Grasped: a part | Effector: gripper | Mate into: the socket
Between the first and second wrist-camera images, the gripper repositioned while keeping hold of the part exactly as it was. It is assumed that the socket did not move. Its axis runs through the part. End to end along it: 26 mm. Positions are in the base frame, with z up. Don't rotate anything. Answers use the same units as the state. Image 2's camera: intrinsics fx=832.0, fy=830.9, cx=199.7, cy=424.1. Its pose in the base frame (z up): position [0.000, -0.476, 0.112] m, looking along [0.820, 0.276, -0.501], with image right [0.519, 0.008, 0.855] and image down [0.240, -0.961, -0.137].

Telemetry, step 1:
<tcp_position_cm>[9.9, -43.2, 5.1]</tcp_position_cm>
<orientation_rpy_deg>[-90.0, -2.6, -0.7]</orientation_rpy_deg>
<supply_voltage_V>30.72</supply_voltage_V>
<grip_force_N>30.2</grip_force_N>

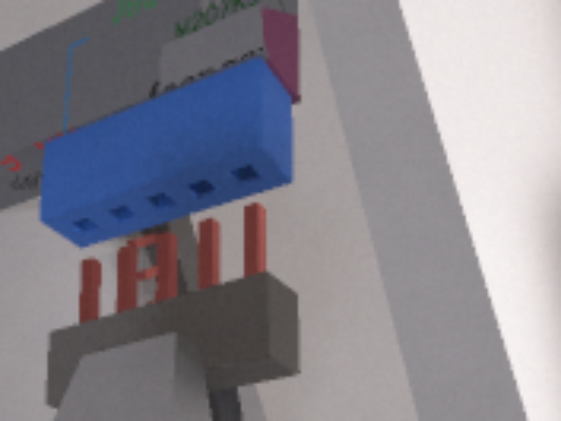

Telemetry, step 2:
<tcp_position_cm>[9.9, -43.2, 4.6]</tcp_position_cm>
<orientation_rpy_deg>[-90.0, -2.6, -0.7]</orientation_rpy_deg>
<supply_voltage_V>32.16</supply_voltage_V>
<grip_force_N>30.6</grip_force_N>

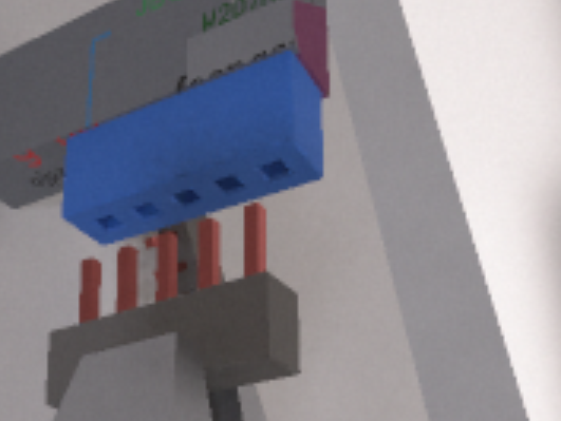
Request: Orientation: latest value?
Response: [-90.0, -2.6, -0.7]
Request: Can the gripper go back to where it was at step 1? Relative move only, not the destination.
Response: [0.0, 0.0, 0.5]
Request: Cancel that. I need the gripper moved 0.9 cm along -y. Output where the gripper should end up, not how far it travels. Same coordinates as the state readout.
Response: [9.9, -44.1, 4.6]
